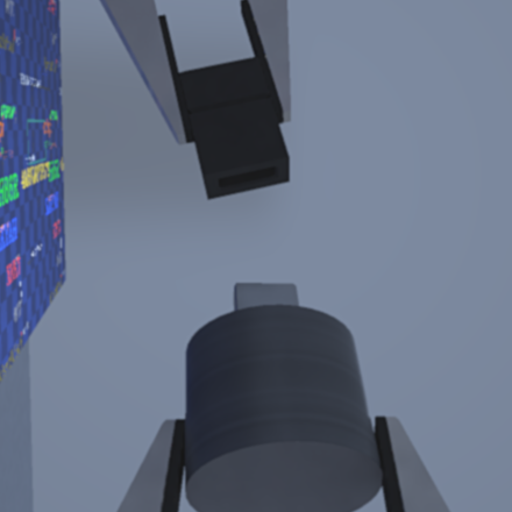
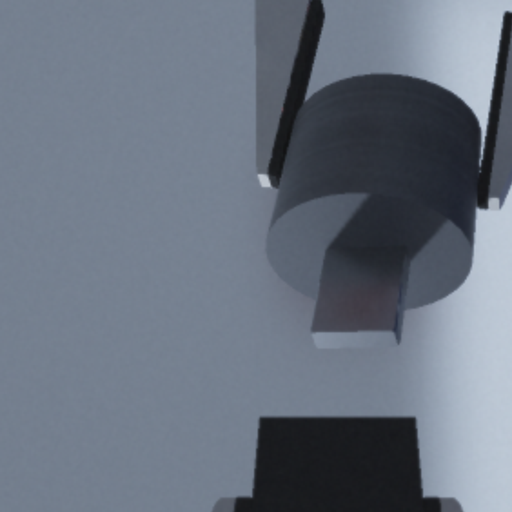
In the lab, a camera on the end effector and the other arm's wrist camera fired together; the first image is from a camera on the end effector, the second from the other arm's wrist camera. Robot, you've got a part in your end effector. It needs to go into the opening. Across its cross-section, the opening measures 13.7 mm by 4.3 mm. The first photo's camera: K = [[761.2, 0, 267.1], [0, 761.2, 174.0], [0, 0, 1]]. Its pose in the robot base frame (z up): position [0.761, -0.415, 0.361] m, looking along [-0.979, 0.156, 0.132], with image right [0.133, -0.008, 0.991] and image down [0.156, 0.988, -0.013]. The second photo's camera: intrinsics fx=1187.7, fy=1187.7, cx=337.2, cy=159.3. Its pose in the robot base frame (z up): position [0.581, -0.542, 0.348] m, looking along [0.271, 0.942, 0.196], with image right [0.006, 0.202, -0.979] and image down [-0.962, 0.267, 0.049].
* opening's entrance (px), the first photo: (247, 178)
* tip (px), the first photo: (264, 289)
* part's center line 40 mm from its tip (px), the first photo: (282, 460)
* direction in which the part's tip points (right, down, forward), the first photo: [-0.08, -0.63, 0.77]
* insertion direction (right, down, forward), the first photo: [-0.24, -0.81, 0.53]
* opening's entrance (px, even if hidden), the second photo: (337, 449)
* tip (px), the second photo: (354, 339)
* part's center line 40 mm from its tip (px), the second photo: (383, 156)
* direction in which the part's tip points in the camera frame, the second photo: [-0.14, 0.70, -0.70]
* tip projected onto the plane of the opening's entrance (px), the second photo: (357, 462)
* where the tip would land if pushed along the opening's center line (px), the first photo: (237, 186)

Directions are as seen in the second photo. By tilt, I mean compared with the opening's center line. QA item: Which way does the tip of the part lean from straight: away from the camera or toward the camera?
The tip leans 18° away from the camera.

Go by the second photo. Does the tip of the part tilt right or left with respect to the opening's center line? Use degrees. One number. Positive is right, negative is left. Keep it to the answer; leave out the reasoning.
-8

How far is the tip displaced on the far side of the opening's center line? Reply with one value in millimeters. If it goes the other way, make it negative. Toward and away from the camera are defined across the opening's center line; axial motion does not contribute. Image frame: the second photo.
2

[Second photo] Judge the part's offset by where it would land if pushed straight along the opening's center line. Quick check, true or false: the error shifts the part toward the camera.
False

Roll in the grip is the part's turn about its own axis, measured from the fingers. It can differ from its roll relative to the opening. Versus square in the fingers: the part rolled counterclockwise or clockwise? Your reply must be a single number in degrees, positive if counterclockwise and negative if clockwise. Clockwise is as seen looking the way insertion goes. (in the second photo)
-8

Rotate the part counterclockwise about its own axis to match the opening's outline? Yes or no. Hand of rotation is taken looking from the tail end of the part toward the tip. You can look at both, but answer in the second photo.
yes

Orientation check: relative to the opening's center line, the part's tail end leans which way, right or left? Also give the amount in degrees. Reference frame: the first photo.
left, 6°
